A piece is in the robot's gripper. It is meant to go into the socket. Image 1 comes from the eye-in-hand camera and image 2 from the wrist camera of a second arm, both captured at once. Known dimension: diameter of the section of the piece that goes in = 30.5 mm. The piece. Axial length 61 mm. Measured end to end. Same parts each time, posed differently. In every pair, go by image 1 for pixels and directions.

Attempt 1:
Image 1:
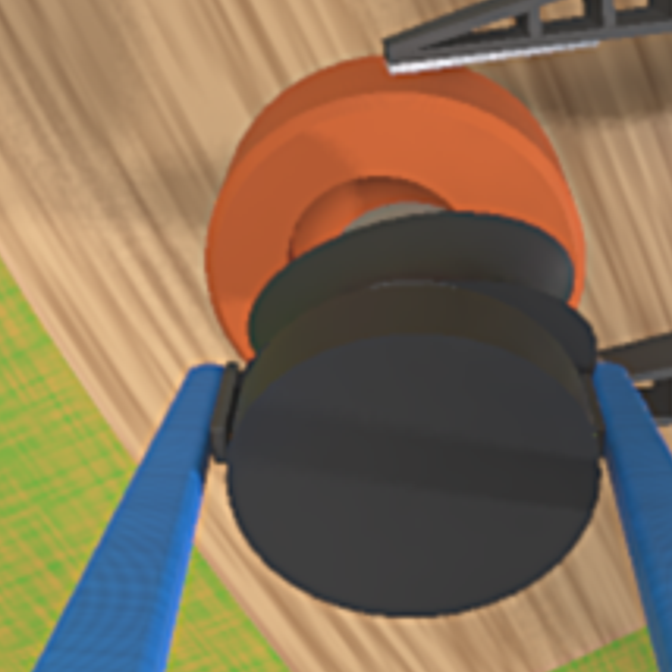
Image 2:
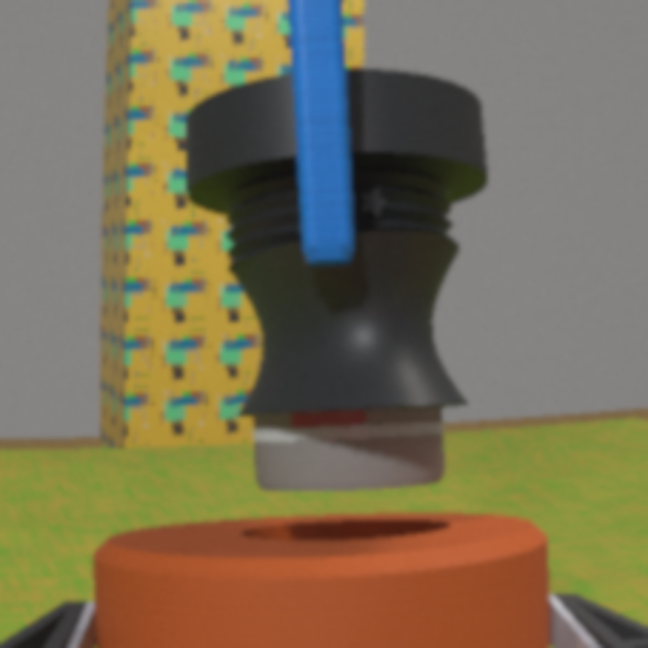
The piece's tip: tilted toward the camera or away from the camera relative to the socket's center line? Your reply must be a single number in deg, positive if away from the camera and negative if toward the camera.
0
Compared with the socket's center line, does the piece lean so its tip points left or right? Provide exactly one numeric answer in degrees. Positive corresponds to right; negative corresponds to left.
0
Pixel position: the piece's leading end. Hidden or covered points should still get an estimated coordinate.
(408,275)
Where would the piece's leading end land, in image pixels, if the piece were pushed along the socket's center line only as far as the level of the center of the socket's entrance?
(407,255)
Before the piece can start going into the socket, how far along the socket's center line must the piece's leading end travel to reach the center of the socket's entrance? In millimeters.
7.6 mm

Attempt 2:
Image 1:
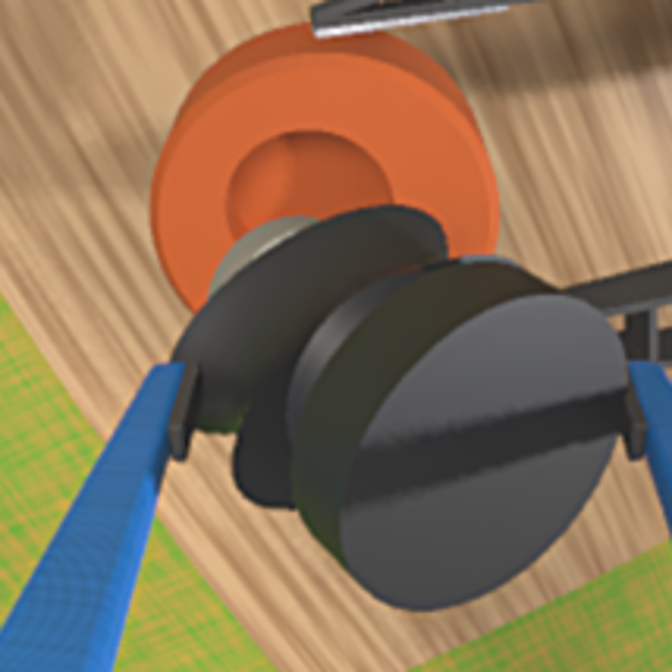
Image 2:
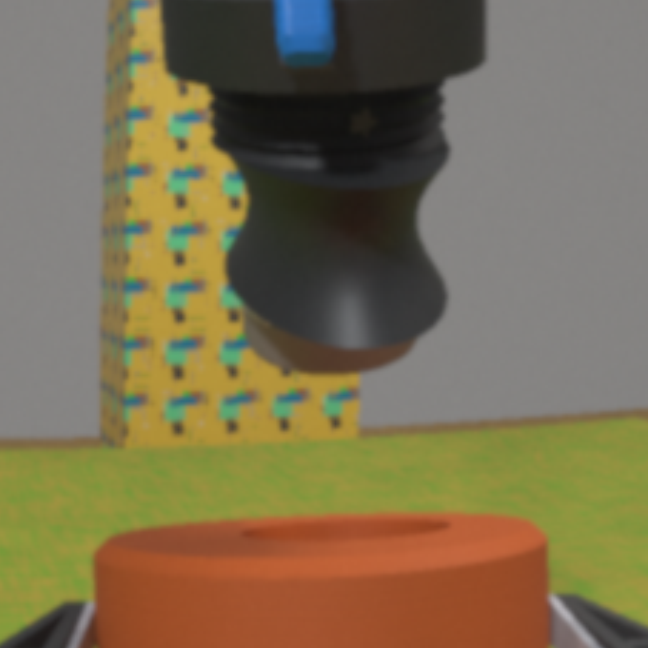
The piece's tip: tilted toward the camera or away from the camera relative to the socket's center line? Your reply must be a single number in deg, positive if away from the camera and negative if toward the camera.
+6
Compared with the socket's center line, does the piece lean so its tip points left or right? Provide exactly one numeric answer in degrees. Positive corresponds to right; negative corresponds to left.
-31
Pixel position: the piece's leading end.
(280,293)
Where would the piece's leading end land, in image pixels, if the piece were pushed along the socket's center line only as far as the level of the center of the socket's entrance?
(288,214)
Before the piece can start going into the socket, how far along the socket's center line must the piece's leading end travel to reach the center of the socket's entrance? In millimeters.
32.8 mm

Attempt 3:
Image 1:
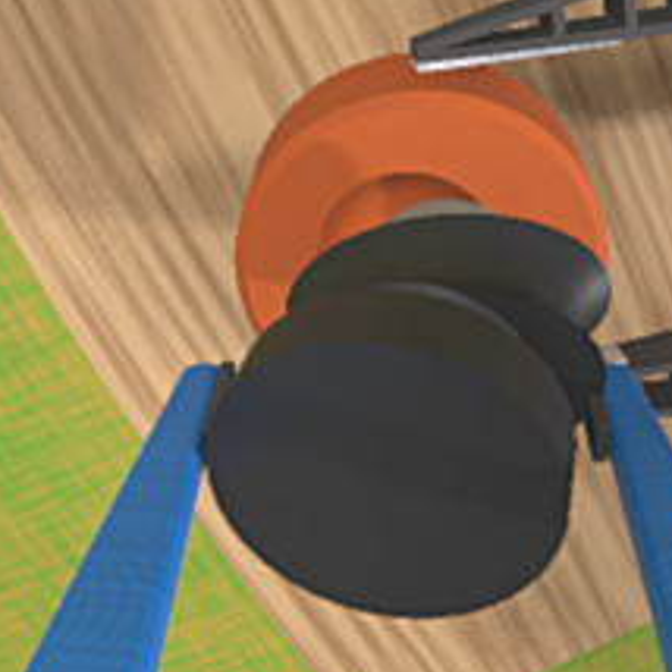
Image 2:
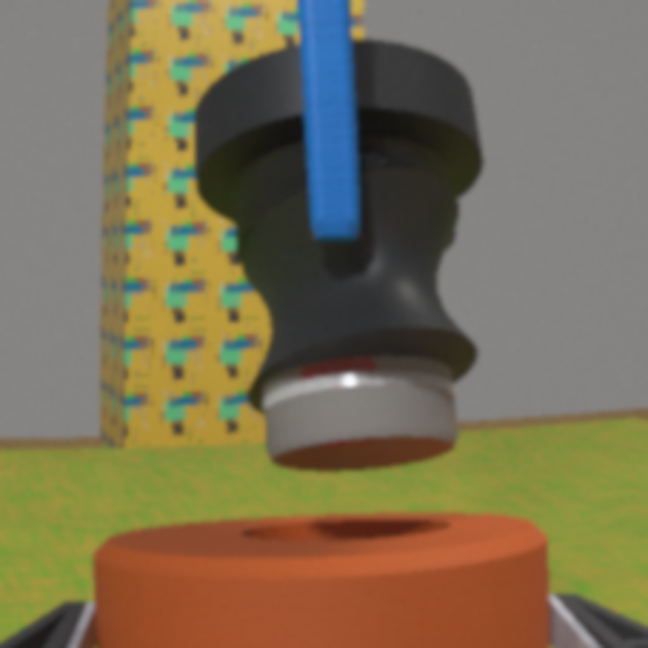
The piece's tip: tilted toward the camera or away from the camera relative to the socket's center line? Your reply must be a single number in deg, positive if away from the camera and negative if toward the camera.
-1
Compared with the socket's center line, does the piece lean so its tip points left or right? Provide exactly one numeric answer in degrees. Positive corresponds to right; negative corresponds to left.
+12
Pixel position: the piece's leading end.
(454,271)
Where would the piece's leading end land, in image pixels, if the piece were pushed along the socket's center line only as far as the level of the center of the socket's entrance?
(450,240)
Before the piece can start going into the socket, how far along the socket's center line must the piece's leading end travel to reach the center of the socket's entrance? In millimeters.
12.4 mm

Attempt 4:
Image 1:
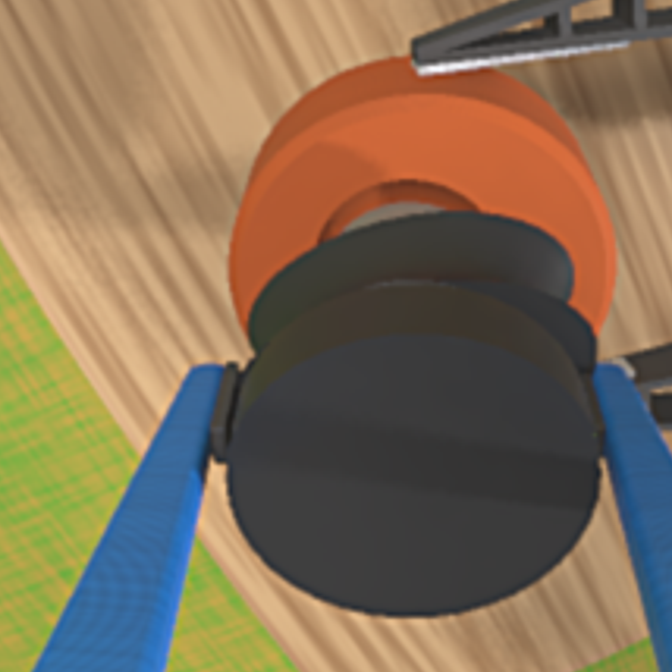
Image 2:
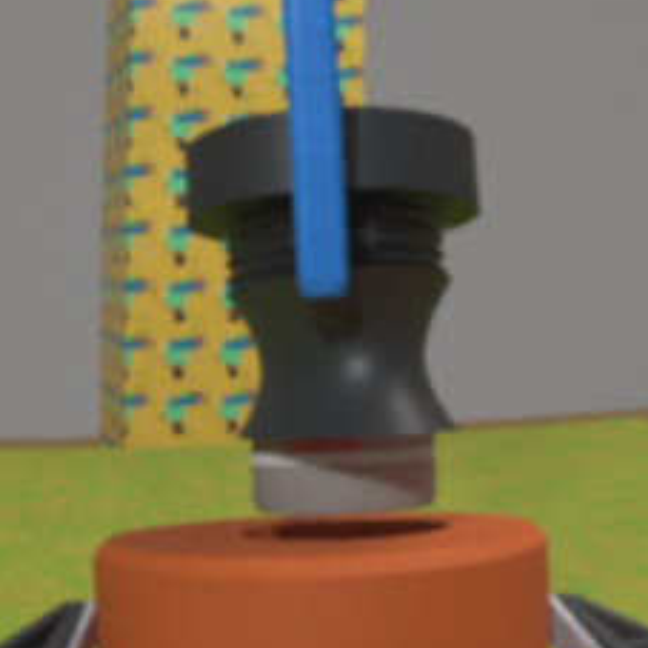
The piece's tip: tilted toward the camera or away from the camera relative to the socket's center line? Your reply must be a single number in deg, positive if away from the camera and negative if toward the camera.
0
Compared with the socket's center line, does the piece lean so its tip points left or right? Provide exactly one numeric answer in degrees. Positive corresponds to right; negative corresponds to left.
0
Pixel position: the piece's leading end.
(408,275)
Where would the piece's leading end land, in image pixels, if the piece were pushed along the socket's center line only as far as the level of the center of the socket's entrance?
(408,265)
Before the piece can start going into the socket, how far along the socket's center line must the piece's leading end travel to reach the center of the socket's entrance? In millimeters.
3.7 mm
